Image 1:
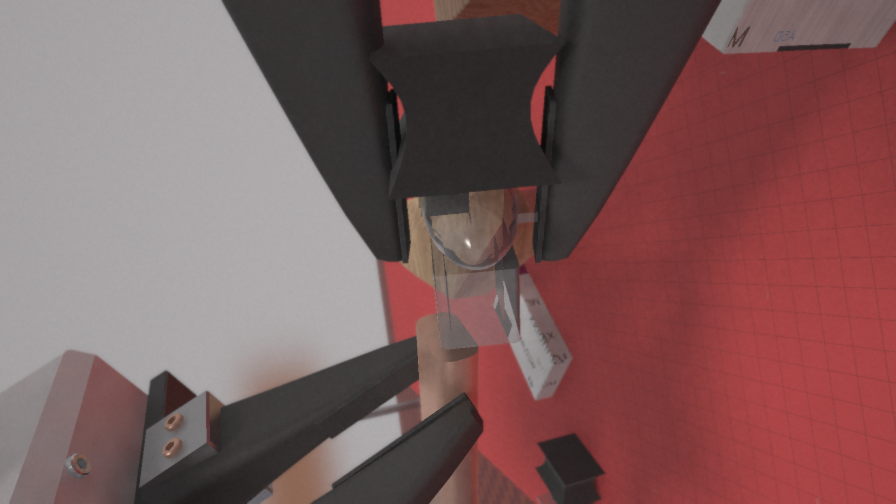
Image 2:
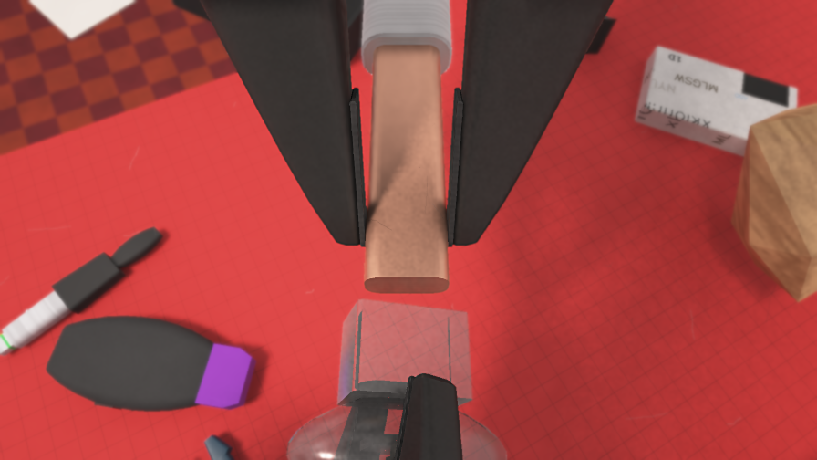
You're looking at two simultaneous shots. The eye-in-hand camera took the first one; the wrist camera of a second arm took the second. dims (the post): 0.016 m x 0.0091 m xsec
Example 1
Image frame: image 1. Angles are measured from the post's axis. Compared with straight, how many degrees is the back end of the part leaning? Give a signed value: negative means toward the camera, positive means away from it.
-2°
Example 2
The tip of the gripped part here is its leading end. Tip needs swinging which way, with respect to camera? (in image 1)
Toward the camera.
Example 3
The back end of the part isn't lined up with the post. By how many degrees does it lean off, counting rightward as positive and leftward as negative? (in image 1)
-3°
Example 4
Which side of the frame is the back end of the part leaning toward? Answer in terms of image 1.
Left
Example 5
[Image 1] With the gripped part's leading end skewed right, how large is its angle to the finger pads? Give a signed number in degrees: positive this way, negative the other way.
3
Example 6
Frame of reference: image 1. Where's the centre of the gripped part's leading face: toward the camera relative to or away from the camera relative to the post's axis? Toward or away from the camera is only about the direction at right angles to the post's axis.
away
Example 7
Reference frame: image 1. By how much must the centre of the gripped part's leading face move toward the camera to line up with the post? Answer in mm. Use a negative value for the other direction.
1.8
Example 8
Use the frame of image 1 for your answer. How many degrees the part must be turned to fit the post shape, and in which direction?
18° counterclockwise
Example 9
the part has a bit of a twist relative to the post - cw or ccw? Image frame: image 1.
cw
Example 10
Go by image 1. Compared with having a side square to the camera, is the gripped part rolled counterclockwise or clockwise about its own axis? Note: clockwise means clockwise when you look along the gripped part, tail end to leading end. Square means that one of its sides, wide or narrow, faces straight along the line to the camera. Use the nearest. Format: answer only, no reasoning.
counterclockwise
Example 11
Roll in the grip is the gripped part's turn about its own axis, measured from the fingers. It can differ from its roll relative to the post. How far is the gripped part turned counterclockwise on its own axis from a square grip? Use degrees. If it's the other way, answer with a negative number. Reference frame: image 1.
6
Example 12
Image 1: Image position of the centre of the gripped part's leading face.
(474, 312)
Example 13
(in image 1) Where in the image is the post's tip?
(446, 335)
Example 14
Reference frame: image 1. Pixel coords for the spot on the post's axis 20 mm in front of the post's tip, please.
(443, 246)
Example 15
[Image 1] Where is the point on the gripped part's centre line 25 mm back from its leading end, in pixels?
(467, 196)
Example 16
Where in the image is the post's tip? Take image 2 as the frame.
(406, 285)
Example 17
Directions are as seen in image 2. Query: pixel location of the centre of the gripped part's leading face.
(403, 317)
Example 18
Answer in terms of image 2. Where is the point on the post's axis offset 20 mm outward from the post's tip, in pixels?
(406, 397)
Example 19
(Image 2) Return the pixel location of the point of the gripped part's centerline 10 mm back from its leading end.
(403, 368)
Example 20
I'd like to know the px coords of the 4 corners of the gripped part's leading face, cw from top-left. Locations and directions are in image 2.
(358, 297), (469, 311), (441, 333), (341, 322)
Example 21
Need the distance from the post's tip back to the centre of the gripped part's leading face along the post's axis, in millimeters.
4.3 mm
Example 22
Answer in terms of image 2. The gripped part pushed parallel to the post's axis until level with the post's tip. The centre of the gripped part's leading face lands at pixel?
(403, 296)
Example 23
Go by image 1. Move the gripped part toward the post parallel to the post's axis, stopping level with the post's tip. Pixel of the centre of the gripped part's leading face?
(474, 329)
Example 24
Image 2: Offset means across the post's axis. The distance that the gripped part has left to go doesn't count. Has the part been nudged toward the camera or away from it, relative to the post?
Away from it
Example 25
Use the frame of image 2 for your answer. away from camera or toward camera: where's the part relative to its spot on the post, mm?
away from camera, 6.0 mm
